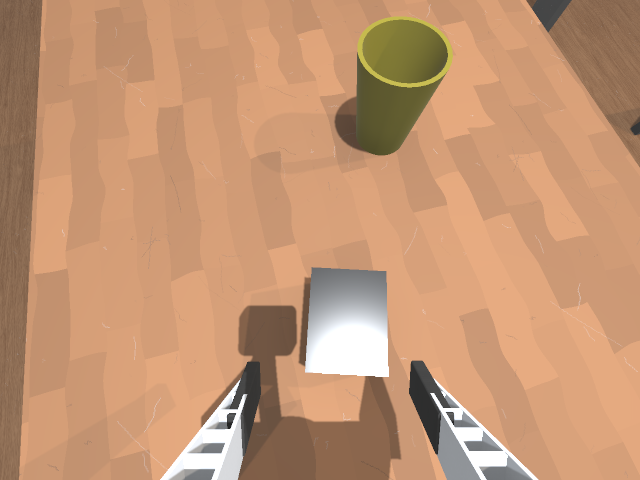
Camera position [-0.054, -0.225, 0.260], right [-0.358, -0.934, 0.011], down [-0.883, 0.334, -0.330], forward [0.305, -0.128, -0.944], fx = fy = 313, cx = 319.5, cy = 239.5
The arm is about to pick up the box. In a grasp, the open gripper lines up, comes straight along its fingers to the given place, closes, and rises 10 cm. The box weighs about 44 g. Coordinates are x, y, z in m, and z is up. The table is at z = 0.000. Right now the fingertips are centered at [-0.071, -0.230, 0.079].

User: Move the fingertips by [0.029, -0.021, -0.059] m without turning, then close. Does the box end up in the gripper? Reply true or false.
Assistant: true
